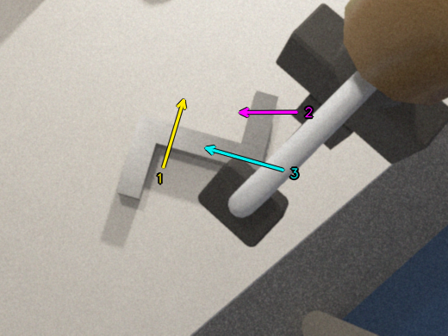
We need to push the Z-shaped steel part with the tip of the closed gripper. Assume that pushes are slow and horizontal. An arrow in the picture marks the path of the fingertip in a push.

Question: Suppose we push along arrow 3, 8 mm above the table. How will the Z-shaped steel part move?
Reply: It slides along with almost no turn.
